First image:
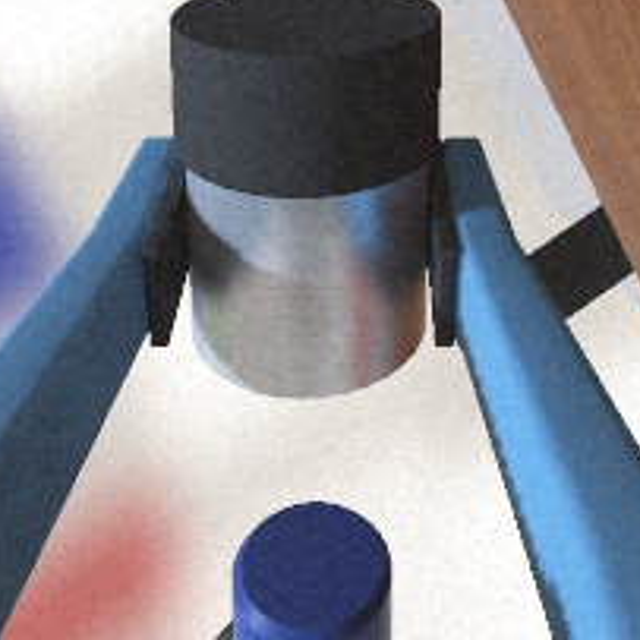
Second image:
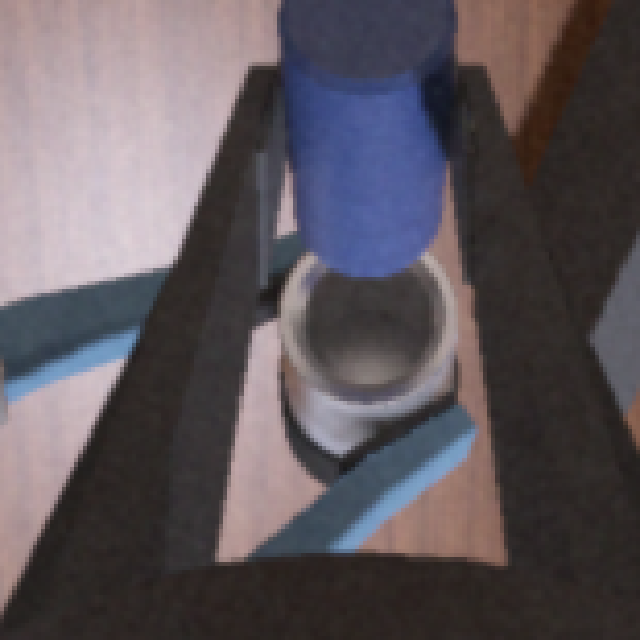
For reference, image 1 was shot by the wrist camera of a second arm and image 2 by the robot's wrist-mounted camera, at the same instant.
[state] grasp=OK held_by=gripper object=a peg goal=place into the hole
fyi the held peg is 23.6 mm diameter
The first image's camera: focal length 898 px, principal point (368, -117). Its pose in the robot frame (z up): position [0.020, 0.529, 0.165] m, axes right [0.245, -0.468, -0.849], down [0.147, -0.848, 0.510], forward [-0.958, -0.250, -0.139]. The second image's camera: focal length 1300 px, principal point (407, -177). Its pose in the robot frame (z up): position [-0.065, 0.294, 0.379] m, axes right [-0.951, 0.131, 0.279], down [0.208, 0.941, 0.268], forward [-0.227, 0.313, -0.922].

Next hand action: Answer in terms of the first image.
It's lined up and straight, so push it straight in.
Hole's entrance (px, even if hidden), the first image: (310, 317)
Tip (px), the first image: (312, 560)
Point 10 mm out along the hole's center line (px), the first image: (310, 382)
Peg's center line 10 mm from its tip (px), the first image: (313, 619)
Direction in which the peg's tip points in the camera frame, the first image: [0.00, -0.99, -0.15]
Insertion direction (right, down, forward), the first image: [0.00, -0.99, -0.15]
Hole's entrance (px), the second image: (368, 312)
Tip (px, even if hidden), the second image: (368, 209)
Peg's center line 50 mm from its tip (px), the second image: (367, 26)
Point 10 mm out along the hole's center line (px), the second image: (368, 288)
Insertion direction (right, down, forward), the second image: [-0.02, 0.69, 0.72]
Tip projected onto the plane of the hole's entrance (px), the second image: (368, 313)
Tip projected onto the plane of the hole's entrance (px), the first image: (309, 318)
